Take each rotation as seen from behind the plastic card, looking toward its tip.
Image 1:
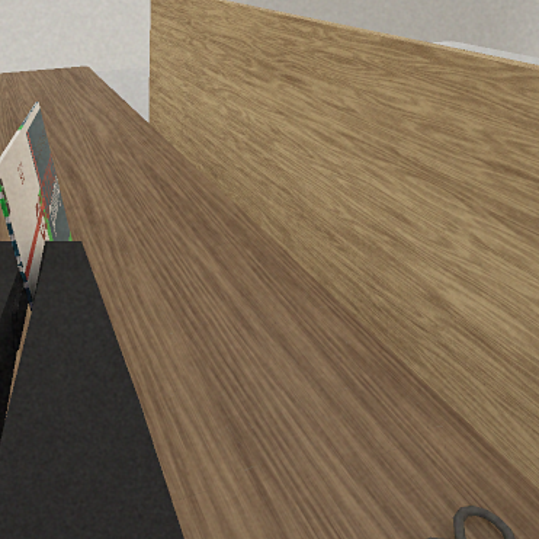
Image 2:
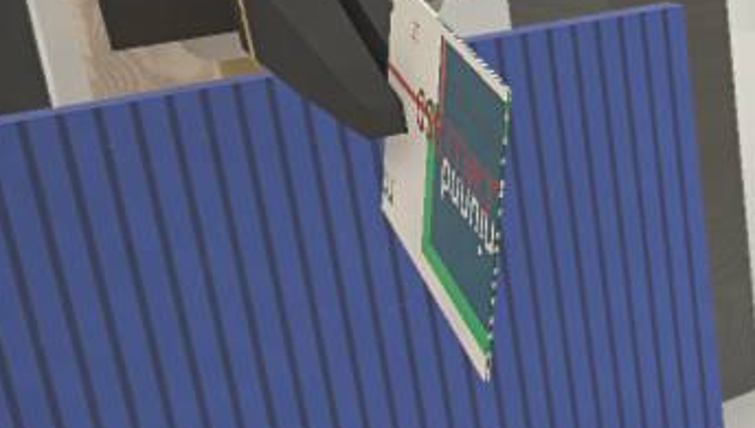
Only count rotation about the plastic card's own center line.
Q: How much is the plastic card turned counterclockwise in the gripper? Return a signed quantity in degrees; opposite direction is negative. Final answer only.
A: +12
